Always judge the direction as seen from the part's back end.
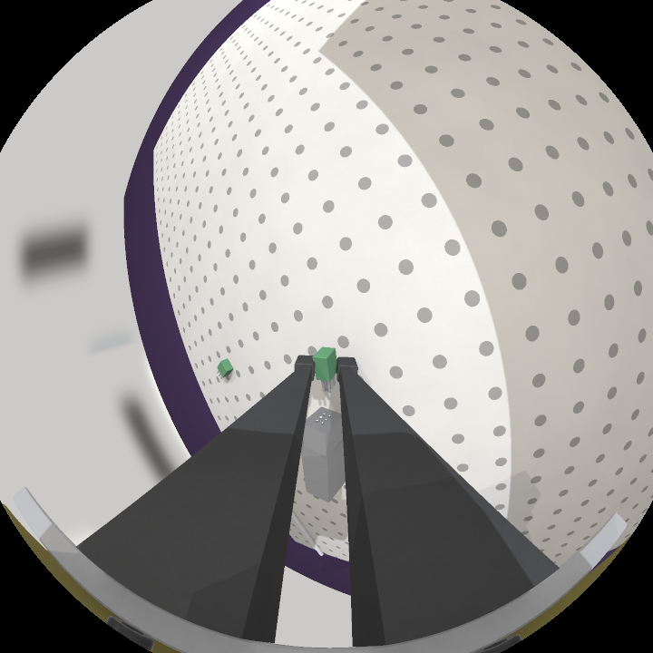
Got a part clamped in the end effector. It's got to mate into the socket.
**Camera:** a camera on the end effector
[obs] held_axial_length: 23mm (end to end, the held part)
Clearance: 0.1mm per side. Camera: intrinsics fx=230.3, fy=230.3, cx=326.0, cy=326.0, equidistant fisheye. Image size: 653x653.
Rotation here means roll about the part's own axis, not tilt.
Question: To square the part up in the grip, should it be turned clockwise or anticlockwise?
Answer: anticlockwise
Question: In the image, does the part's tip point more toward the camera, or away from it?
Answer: away
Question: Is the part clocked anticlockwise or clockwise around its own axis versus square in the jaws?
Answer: clockwise
